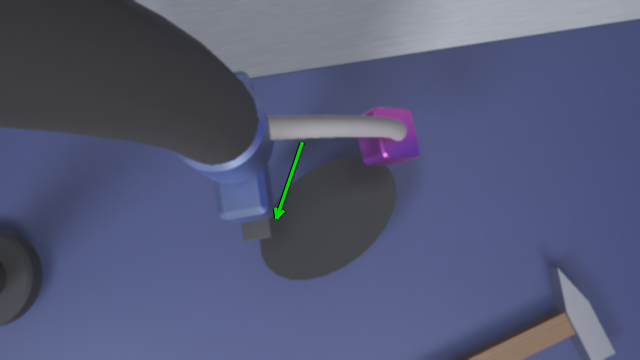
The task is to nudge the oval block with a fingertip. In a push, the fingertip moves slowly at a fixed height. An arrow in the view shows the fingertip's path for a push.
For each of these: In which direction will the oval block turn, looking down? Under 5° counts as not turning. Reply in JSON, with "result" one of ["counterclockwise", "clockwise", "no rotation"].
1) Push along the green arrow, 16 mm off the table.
{"result": "counterclockwise"}
